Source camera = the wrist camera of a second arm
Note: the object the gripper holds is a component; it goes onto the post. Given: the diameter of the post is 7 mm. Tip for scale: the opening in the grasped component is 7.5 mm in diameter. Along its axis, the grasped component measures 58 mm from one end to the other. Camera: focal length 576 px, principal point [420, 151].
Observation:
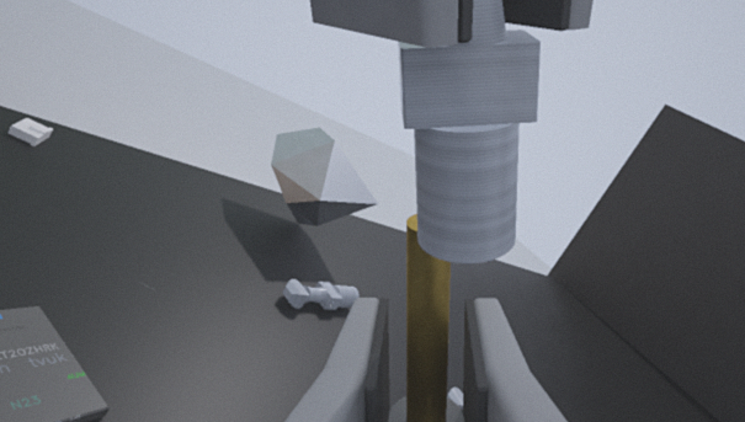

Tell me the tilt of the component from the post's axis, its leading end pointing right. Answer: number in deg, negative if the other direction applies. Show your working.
Leading end at [466, 238]
20 mm back along its center line: [466, 102]
If it were straight, that would be at [471, 101]
The difference has a component of 5.7 px left
At about 7.73 px/mm, that's 5.7 / 7.73 = 0.7 mm
Its tail end leans asin(0.7 / 20) = 2° that way, so its leading end points right
Answer: +2
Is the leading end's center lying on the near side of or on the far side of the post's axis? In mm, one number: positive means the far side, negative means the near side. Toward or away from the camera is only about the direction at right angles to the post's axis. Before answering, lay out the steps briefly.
Leading end at [466, 238], post at [429, 222]
Gap along the axis ≈ 0.5 mm
Pushed straight on, it lands at [466, 241]
Its miss has a component of 18.4 px to the near side
Scale that way ≈ 3.14 px/mm
Offset = 18.4 / 3.14 = 5.9 mm
Answer: -5.9
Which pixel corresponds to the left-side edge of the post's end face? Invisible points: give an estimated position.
[406, 221]
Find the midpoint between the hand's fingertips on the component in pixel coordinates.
[449, 24]
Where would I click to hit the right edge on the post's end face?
[451, 222]
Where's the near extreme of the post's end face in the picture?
[428, 232]
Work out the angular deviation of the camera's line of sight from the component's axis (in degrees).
60°
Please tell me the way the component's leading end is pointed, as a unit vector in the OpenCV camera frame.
[0.03, 0.93, 0.36]
